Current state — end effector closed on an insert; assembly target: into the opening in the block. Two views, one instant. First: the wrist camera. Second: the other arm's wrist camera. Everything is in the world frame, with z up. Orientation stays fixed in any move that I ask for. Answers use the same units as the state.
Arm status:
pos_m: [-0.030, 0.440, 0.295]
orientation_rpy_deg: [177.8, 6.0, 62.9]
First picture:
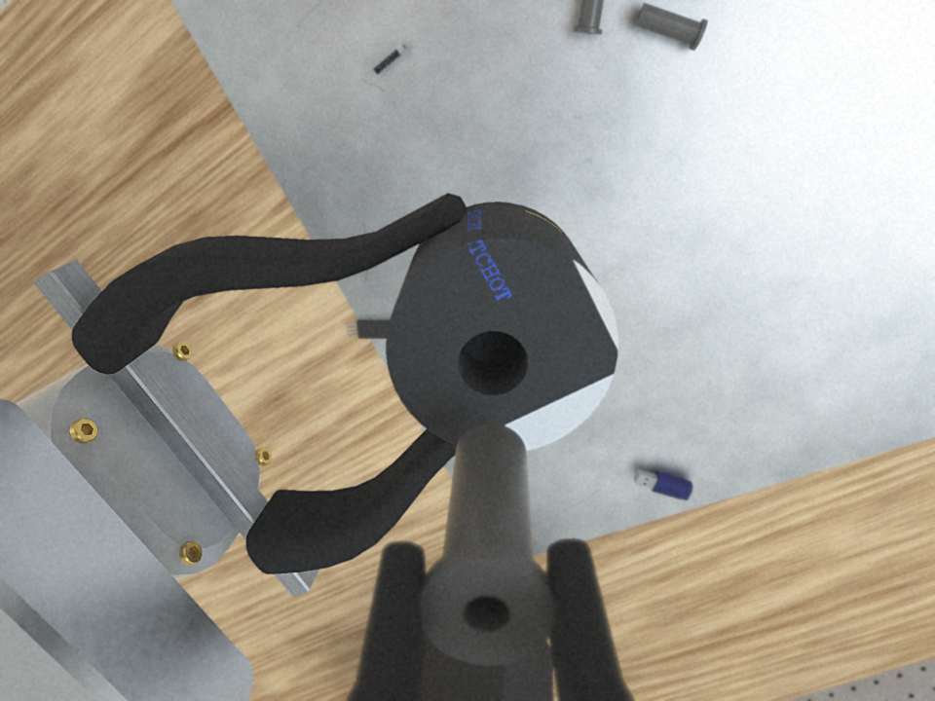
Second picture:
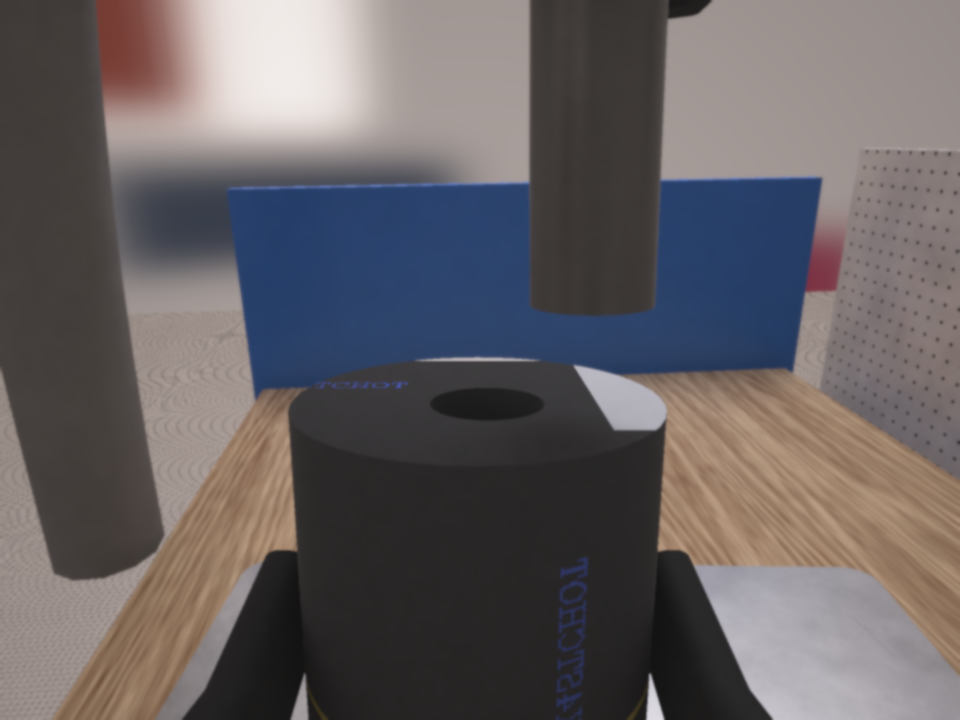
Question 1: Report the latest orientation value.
[177.8, 6.0, 62.9]
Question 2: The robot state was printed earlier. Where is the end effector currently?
[-0.030, 0.440, 0.295]
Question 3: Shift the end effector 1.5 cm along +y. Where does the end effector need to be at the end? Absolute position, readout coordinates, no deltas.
[-0.030, 0.455, 0.295]
